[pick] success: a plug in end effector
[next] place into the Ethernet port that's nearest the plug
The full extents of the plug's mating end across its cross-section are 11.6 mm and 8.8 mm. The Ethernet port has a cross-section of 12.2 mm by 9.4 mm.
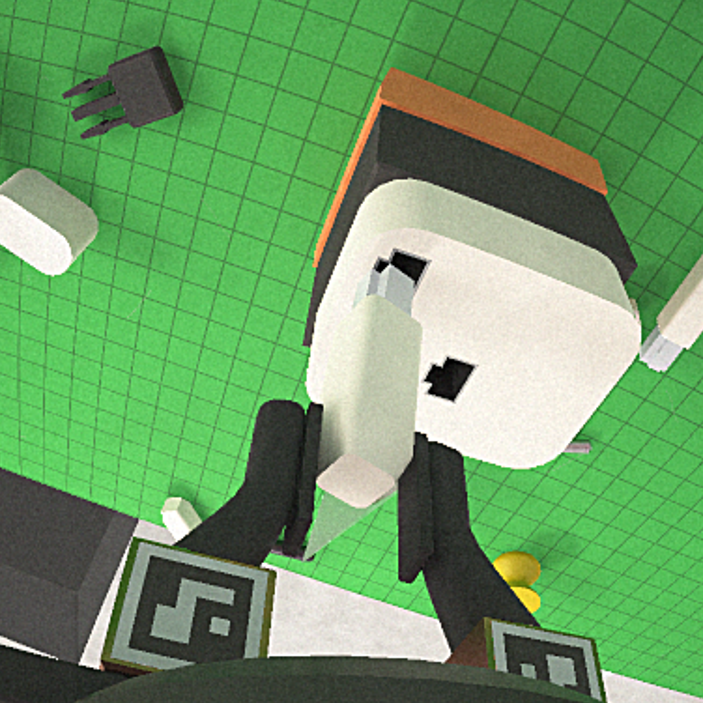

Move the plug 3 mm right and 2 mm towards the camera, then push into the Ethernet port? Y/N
No. Swing the plug's tail end 4 degrees right, pivoting on its leading end. Turn it 18 degrees counterclockwise, as seen from its tail end. Then make that move, and guide it straight in.
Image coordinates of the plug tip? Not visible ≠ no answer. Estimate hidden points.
[385, 289]
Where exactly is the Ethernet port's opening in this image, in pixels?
[400, 278]
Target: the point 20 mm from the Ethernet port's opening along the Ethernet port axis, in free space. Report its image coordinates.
[400, 334]
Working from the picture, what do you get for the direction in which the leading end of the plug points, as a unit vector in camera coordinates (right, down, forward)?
[0.07, -0.76, 0.65]
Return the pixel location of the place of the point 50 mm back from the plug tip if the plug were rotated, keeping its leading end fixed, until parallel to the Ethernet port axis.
[378, 459]
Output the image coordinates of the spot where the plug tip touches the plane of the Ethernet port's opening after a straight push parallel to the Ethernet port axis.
[385, 285]
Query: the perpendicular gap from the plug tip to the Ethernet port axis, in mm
4 mm
